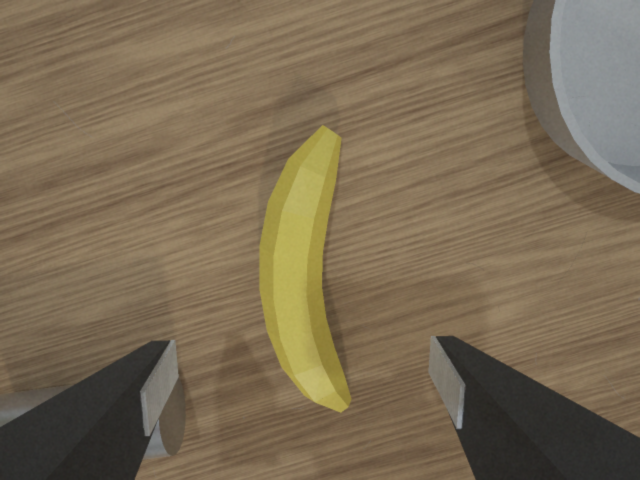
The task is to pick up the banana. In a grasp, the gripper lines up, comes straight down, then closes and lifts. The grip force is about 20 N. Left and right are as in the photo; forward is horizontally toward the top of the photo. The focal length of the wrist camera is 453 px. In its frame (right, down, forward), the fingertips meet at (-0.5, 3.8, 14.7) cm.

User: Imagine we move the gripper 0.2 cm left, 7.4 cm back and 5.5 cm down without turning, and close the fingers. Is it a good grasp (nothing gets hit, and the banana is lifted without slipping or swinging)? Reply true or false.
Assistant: false
